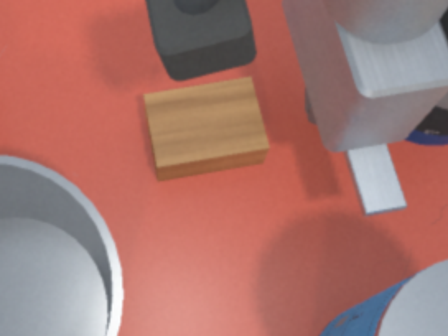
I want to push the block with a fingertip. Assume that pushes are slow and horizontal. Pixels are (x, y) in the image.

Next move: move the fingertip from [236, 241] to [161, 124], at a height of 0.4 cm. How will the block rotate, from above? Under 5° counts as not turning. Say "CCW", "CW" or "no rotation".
CW
